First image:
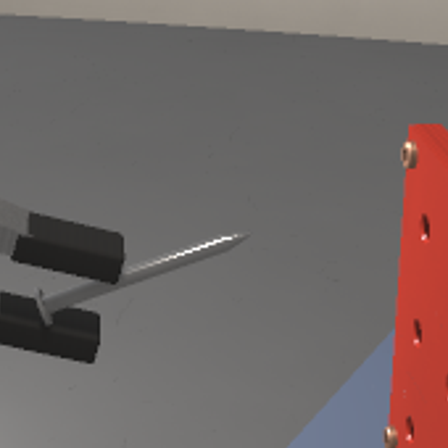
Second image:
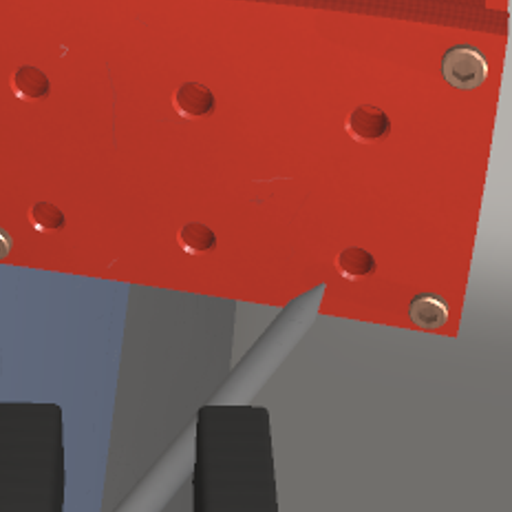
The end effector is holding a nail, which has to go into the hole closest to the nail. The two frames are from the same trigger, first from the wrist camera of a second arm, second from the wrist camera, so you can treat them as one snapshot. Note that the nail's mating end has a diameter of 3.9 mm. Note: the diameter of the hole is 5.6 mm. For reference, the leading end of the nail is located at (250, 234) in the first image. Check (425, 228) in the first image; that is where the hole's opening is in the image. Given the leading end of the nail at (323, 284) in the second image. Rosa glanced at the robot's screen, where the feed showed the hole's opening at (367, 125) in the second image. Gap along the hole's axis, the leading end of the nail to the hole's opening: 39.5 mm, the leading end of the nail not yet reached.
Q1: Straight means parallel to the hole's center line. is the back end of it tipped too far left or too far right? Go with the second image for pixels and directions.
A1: left
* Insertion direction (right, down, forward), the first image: [0.96, -0.04, 0.26]

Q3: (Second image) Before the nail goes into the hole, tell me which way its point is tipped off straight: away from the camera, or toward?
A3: Toward

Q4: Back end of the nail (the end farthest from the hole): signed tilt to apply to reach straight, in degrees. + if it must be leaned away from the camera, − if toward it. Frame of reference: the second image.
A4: -4°
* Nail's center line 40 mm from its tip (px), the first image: (78, 293)
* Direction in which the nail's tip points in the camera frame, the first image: [0.93, -0.32, 0.16]
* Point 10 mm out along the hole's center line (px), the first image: (382, 230)
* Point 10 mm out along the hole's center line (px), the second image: (358, 161)
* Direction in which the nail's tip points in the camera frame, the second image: [0.56, -0.64, 0.52]
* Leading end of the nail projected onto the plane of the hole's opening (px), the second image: (368, 117)

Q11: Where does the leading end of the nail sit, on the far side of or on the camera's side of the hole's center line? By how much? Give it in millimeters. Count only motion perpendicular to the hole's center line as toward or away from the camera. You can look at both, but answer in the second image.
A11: Camera's side, 1.3 mm

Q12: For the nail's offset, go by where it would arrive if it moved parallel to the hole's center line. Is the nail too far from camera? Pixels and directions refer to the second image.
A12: No
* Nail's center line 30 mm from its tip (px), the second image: (191, 446)
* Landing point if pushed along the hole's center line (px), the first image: (423, 225)

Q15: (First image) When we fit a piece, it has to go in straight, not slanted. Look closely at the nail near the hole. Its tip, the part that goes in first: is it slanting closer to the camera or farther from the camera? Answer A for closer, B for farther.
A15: A

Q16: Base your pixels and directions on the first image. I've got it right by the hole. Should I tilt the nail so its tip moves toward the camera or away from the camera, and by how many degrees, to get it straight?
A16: Tip away from the camera, 6°
